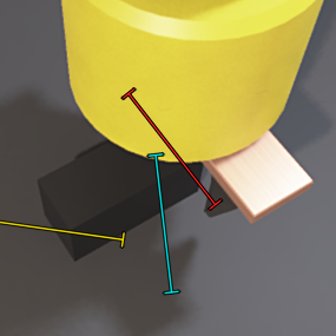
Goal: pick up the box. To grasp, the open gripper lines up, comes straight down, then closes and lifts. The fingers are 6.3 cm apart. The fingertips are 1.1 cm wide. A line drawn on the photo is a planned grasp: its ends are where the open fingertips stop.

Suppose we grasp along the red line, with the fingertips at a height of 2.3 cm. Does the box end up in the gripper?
Yes
